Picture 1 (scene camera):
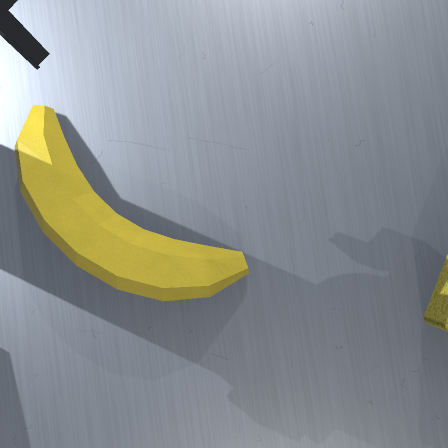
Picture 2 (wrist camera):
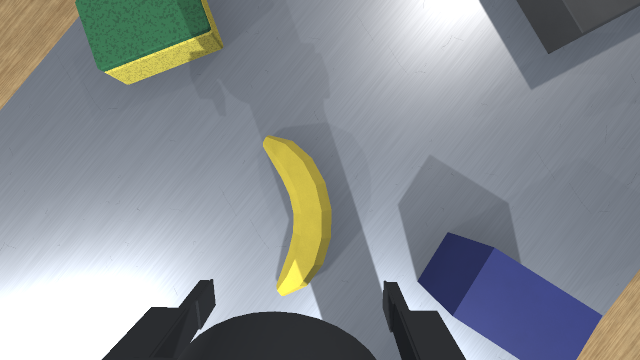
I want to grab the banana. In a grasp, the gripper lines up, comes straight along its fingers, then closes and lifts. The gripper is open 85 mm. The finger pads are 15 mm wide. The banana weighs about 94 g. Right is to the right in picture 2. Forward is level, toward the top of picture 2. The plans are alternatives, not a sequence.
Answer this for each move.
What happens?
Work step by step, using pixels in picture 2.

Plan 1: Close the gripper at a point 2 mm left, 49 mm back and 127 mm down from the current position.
Open fingertips: (266, 292) and (352, 293)
Their height above the table: -4 mm
Way in: a finger hits the table at (264, 303).
Answer: A finger hits the table on the way in.

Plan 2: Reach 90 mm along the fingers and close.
Open fingertips: (258, 224) and (359, 224)
Their height above the table: 36 mm
Way in: clear.
Between the pads: nothing. They close 3 mm short of it.
Answer: The fingers miss it, and close on air.
